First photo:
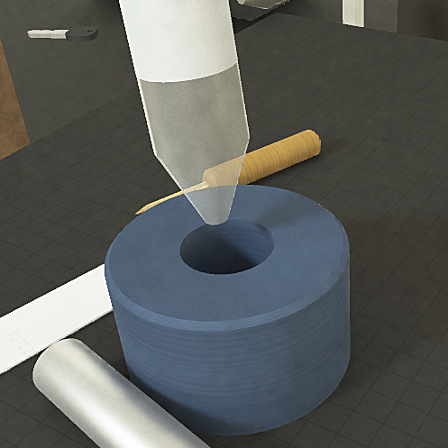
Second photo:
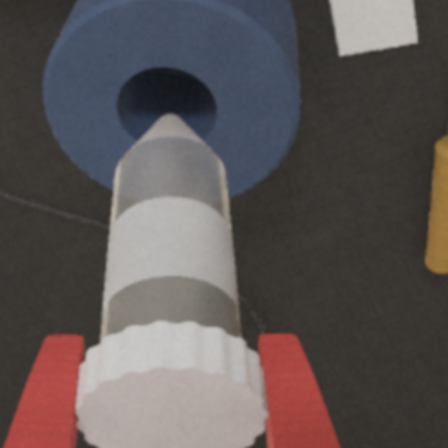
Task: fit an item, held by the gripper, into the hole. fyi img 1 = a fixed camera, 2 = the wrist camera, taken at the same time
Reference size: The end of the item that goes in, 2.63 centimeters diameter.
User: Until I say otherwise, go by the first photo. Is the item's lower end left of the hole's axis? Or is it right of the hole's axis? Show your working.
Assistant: Leading end at (216, 219), hole at (227, 245)
Gap along the axis ≈ 8.6 mm
Pushed straight in, it lands at (219, 243)
Its miss has a component of 7.1 px left
Scale that way ≈ 3.42 px/mm
Offset = 7.1 / 3.42 = 2.1 mm
Final answer: left

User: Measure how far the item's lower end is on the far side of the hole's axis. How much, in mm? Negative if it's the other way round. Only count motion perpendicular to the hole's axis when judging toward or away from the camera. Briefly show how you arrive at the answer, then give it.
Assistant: The first photo: leading end at (216, 219), hole at (227, 245)
The second photo: leading end at (170, 124), hole at (166, 110)
Let g be the gap along the axis, d the offset away from the first photo's camera, and s the offset to the right in the first photo
s ≈ -2.1 mm
In the first photo it looks 7.8 mm out along the axis: 0.82 g + 0.57 d = 7.8
In the second photo it looks 1.8 mm across the axis (right is positive): 0.98 d - 0.19 s = 1.8
Solving: g = 8.5 mm, d = 1.4 mm
Final answer: 1.4

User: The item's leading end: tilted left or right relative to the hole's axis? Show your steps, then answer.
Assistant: Leading end at (216, 219)
50 mm back along its center line: (183, 47)
If it were straight, that would be at (194, 53)
The difference has a component of 10.3 px left
At about 3.99 px/mm, that's 10.3 / 3.99 = 2.6 mm
Its rear end leans asin(2.6 / 50) = 3° that way, so its leading end points right
Final answer: right

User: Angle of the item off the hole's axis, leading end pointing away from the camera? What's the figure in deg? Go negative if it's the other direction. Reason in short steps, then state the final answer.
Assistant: If it were straight, the item would be seen about 57° from end-on
It's seen about 64° from end-on
Its rear end leans 64 - 57 = 7° farther from the camera, so its leading end points closer to the camera
Final answer: -7
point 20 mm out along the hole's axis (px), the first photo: (219, 187)
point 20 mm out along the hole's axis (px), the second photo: (156, 154)
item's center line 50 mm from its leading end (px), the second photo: (170, 258)
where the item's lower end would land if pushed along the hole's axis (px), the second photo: (174, 106)

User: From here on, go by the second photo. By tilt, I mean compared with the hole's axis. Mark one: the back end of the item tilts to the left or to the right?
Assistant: right

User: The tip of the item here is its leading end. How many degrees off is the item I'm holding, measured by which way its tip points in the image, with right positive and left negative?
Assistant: -7°
